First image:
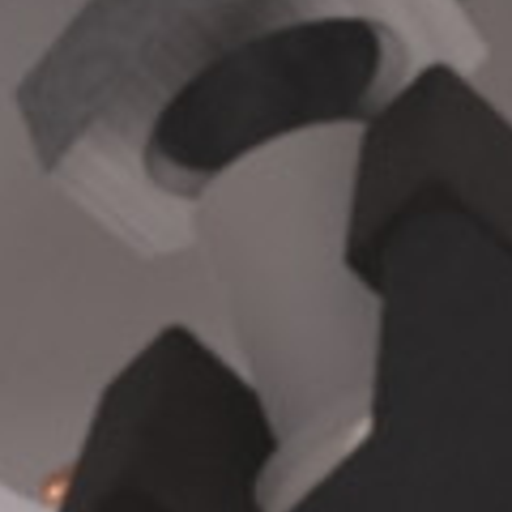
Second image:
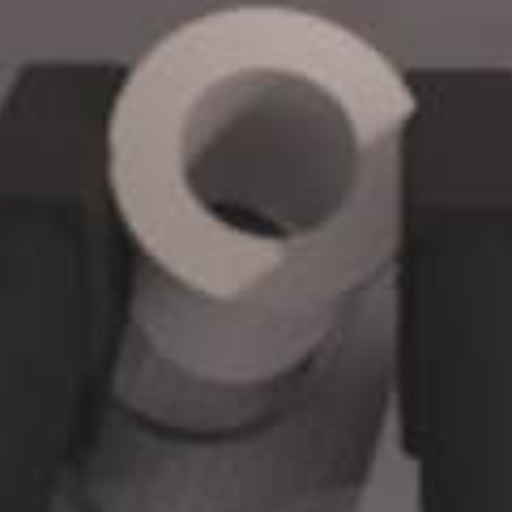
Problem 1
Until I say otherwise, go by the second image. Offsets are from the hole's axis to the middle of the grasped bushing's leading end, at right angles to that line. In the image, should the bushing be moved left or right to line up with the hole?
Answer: Left
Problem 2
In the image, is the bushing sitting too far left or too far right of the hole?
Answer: Right
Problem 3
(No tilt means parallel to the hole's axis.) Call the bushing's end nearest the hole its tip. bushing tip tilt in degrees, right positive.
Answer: -2
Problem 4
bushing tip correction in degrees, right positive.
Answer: 2
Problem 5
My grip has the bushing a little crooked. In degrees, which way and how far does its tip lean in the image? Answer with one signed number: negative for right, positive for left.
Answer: 2°
